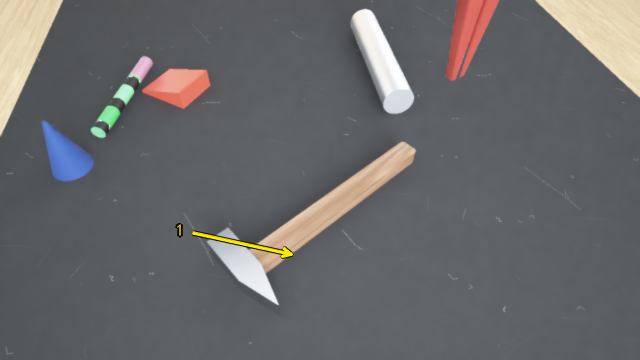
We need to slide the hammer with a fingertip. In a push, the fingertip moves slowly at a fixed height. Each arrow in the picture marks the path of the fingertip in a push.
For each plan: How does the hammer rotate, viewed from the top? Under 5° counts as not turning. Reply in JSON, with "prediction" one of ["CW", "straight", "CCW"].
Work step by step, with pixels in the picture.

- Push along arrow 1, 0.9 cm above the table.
Center of mass: [257, 257]
Path: [193, 233] to [291, 254]
Looking along the push, its line passes 1.1 cm left of the center of mass.
Pushing on the left turns it clockwise.
Answer: {"prediction": "CW"}
